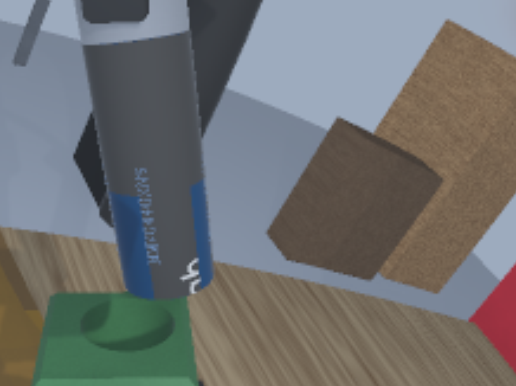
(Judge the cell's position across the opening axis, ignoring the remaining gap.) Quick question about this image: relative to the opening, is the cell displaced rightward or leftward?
It's displaced rightward.
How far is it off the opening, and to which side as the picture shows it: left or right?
9.4 mm to the right
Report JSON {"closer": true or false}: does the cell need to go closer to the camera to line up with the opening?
{"closer": true}
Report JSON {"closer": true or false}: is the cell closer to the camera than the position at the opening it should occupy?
{"closer": false}
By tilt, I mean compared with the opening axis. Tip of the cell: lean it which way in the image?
Left
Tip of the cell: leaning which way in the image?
Right
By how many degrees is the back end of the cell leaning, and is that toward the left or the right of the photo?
8°, toward the left.
